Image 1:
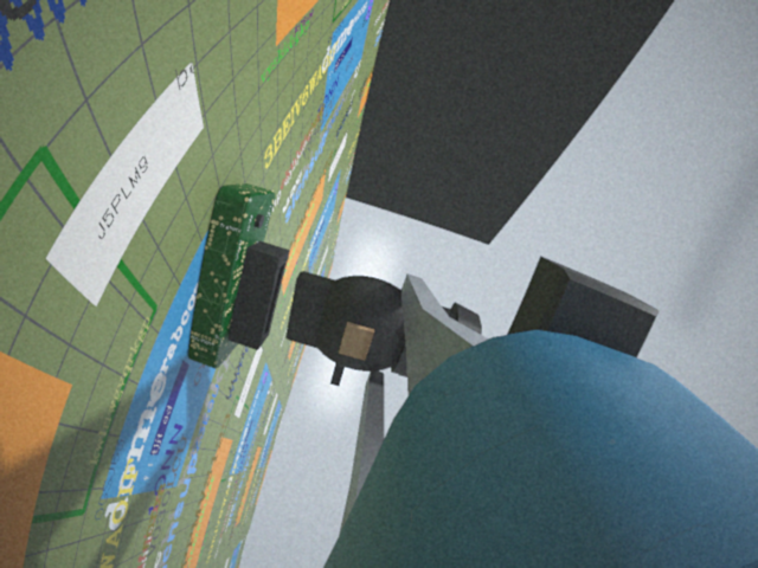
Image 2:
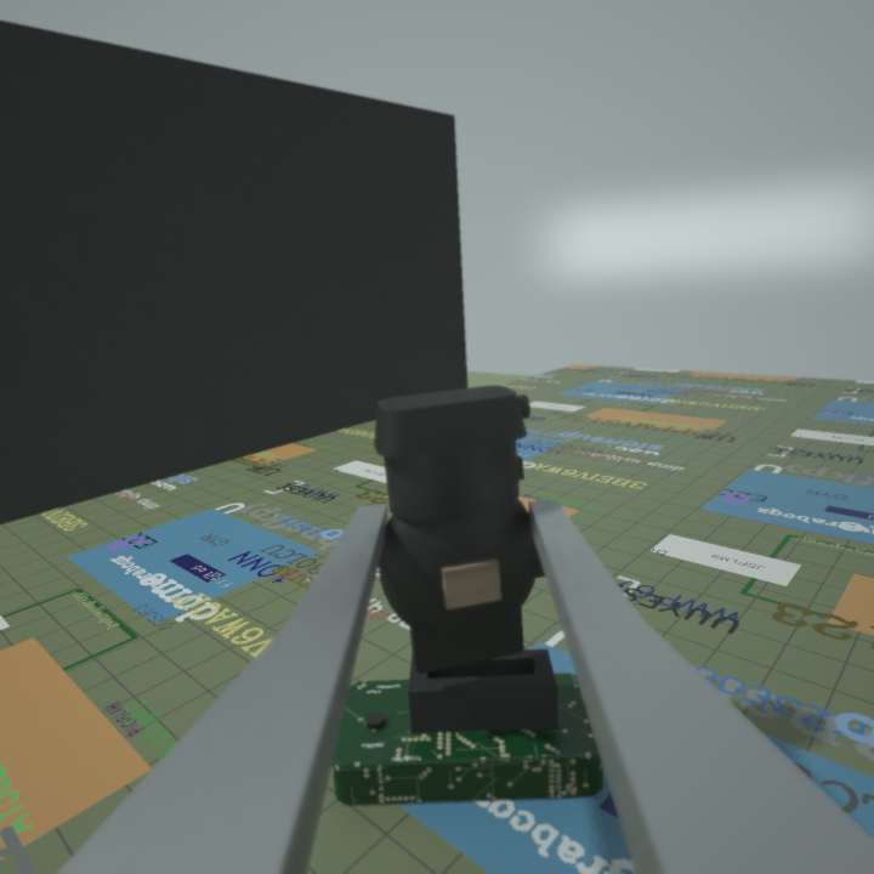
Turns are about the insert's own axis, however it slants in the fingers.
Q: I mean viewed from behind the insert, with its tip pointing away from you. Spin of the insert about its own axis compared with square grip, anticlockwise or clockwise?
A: anticlockwise
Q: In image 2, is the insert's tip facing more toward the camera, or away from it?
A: away
